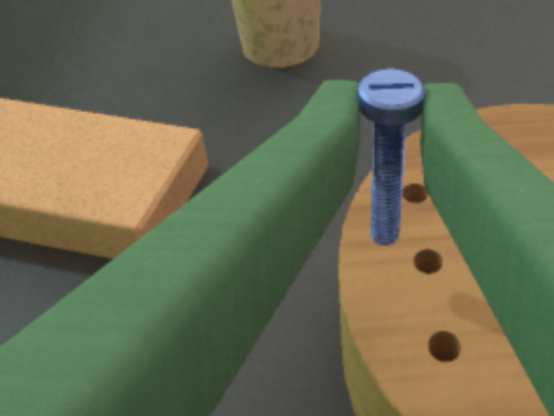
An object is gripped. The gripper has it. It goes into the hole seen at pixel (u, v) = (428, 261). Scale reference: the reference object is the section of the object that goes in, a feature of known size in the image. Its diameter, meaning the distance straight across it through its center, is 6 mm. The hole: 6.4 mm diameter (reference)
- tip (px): x=385, y=235
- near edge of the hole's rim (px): x=427, y=273
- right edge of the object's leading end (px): x=399, y=236
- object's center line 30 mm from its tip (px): x=390, y=119
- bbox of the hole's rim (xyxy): [413, 249, 442, 274]
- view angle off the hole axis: 37 degrees
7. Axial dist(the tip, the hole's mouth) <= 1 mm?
no
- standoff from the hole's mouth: 12 mm
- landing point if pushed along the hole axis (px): x=384, y=270
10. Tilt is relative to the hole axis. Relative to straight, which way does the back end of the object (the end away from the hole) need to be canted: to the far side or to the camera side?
Camera side
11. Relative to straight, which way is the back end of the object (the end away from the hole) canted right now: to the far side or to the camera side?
Far side
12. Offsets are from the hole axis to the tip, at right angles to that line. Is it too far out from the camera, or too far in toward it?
Too far in toward the camera, 3 mm.
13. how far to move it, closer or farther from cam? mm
farther, 3 mm
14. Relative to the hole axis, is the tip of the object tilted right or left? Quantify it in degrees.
left, 1 degree
